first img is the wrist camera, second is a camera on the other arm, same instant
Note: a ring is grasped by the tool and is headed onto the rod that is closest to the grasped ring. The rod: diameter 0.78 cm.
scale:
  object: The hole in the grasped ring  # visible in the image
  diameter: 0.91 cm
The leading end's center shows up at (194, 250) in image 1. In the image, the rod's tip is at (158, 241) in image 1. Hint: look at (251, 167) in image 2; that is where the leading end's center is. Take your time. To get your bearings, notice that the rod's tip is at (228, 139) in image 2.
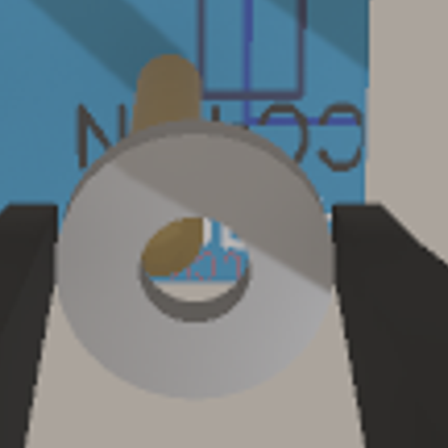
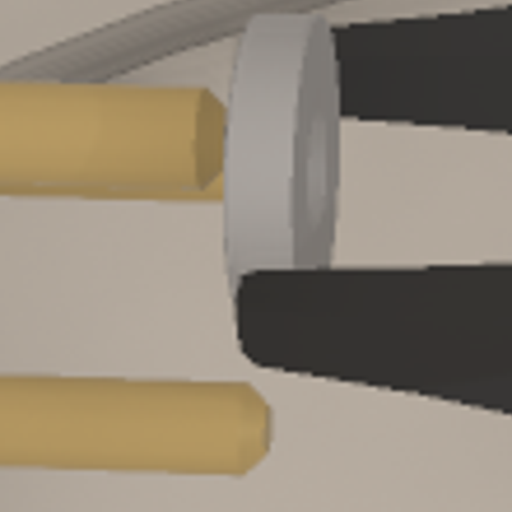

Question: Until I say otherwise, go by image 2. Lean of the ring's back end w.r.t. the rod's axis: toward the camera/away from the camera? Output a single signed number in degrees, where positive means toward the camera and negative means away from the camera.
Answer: 0
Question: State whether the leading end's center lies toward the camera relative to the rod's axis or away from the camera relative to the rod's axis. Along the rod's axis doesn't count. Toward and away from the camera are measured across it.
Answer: toward
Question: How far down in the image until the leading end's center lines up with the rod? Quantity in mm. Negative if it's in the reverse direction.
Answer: -2.1
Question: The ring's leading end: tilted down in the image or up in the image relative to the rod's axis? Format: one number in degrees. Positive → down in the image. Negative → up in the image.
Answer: 0
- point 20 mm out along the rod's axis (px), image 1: (152, 330)
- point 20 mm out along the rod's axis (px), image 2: (494, 147)
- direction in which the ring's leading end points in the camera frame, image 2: [-1.00, -0.03, 0.06]
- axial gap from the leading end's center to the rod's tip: 2.2 mm
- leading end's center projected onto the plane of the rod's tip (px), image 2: (221, 166)
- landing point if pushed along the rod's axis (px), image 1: (194, 241)
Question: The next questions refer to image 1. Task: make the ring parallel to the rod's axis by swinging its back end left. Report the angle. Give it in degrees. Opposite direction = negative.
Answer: 0
